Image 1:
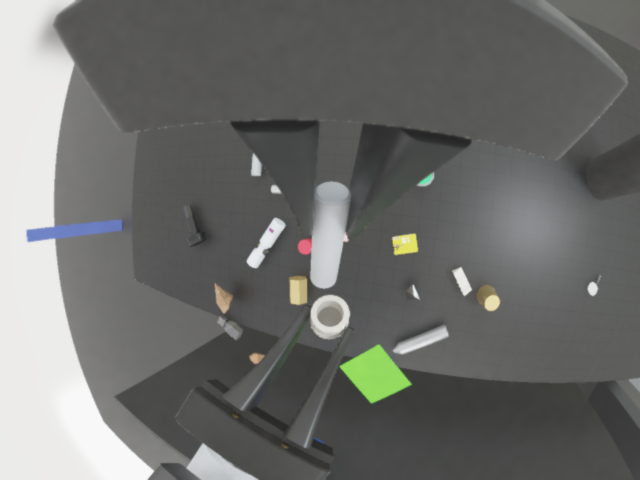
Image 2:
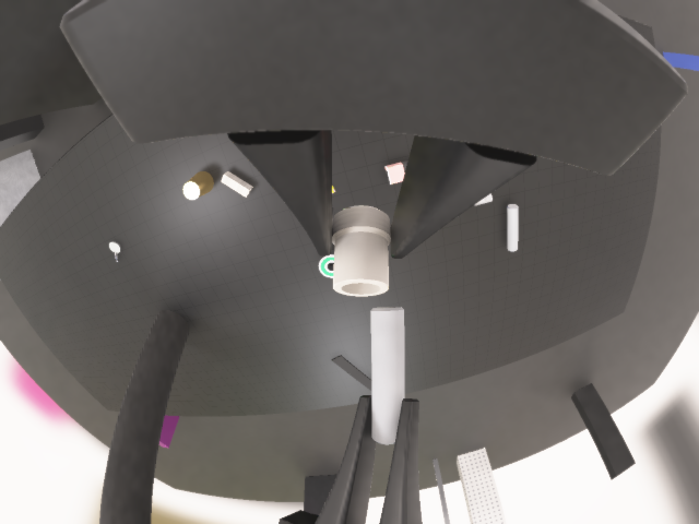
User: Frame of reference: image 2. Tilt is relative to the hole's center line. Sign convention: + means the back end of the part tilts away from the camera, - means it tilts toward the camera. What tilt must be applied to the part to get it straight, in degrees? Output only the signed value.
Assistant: -15
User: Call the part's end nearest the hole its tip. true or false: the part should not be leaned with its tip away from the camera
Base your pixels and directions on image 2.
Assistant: false
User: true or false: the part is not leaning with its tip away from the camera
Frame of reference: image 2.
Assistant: true
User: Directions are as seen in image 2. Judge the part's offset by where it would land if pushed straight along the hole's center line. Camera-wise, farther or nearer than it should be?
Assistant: Farther
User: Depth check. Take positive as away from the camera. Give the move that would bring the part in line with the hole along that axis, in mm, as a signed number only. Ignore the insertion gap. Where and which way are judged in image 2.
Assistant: -18
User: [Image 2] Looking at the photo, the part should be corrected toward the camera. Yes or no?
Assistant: Yes
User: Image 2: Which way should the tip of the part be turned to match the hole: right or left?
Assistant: Right
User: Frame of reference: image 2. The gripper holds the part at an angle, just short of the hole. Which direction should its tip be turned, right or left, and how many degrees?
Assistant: Right, 2 degrees
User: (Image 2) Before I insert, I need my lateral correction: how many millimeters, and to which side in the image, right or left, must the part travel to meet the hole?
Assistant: 11 mm, left
